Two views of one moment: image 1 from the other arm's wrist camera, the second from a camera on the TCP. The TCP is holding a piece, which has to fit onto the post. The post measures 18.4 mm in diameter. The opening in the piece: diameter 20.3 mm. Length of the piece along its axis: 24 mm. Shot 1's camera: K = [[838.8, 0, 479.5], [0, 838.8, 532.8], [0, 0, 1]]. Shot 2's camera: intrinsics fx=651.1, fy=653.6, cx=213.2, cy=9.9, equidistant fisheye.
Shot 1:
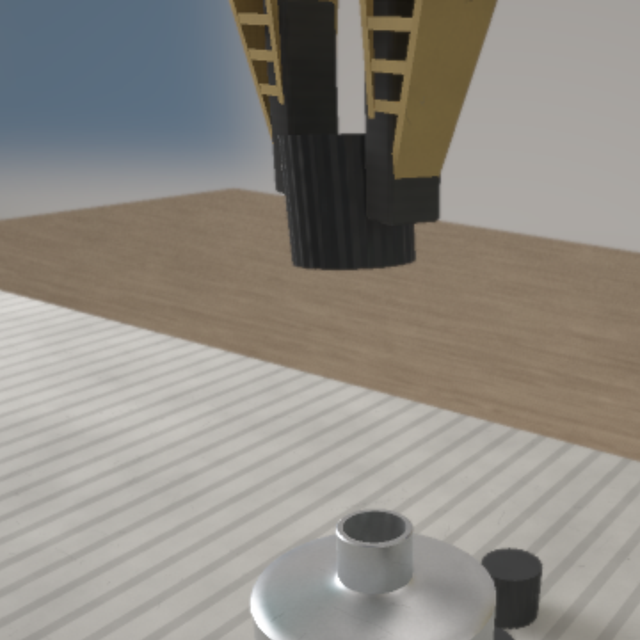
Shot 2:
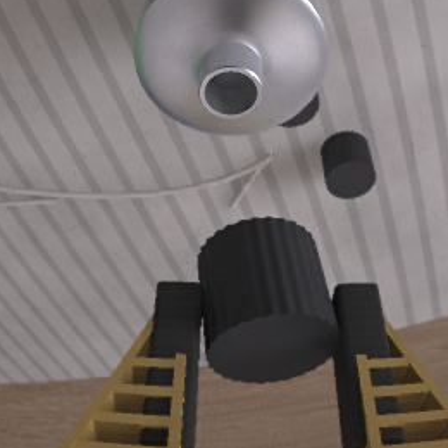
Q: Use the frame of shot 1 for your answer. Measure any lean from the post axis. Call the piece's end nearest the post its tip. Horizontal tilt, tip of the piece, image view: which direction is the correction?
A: Left
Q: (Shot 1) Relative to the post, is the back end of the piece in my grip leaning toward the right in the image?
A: No
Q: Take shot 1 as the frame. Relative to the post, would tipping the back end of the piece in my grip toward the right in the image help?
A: Yes
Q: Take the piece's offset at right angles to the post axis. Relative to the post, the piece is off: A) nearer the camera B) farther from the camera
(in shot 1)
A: B
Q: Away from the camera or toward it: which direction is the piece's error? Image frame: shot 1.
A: Away from the camera.
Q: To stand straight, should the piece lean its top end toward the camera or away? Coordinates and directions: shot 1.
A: toward
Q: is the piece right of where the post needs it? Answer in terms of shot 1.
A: no
